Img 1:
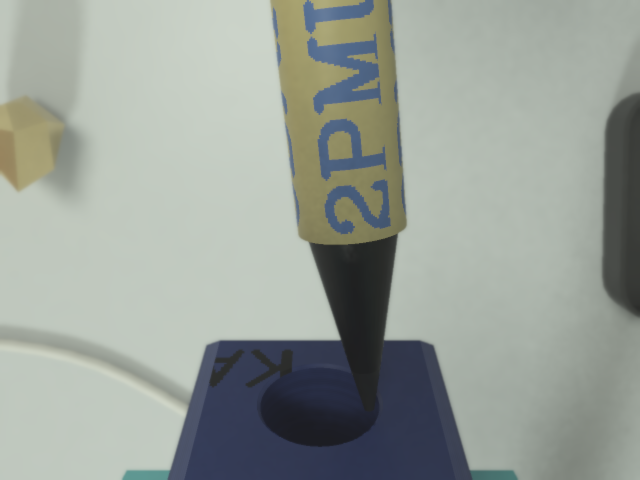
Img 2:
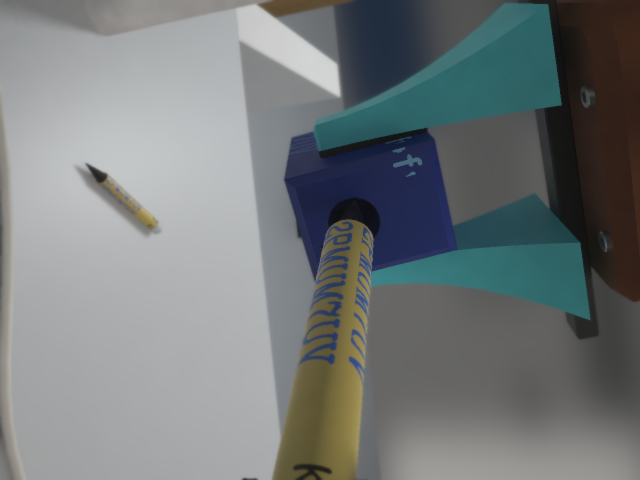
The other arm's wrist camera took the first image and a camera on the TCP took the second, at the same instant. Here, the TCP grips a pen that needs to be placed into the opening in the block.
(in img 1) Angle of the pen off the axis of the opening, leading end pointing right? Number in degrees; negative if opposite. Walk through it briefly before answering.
Leading end at (369,408)
30 mm back along its center line: (341,112)
If it were straight, that would be at (381,119)
The difference has a component of 39.7 px left
At about 11.71 px/mm, that's 39.7 / 11.71 = 3.4 mm
Its rear end leans asin(3.4 / 30) = 7° that way, so its leading end points right
Answer: +7
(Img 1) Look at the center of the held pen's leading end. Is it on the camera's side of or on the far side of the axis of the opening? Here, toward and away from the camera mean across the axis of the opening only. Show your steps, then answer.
Img 1: leading end at (369,408), opening at (319,401)
Img 2: leading end at (354,202), opening at (354,223)
Let g be the gap along the axis, d the offset away from img 1's camera, and s the offset to the right in img 1
s ≈ 5.1 mm
In img 1 it looks -0.7 mm out along the axis: 0.77 g + 0.64 d - 0.03 s = -0.7
In img 2 it looks 1.1 mm across the axis (right is positive): -1.0 d - 0.02 s = 1.1
Solving: g = 0.3 mm, d = -1.2 mm
Answer: Camera's side
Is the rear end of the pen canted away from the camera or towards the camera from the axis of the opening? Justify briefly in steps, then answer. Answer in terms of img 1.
If it were straight, the pen would be seen about 50° from end-on
It's seen about 58° from end-on
Its rear end leans 58 - 50 = 8° away from the camera, so its leading end points towards the camera
Answer: Away
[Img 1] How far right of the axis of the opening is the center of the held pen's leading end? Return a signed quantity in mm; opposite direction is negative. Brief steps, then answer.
Leading end at (369,408), opening at (319,401)
Gap along the axis ≈ 0.2 mm
Pushed straight in, it lands at (369,410)
Its miss has a component of 49.6 px right
Scale that way ≈ 9.65 px/mm
Offset = 49.6 / 9.65 = 5.1 mm
Answer: +5.1
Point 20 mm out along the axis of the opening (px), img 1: (319,226)
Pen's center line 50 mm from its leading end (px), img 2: (336,329)
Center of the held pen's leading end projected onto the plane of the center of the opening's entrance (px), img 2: (354,202)
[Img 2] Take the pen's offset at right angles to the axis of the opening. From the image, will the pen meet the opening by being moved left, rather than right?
Yes
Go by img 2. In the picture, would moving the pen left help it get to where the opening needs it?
Yes
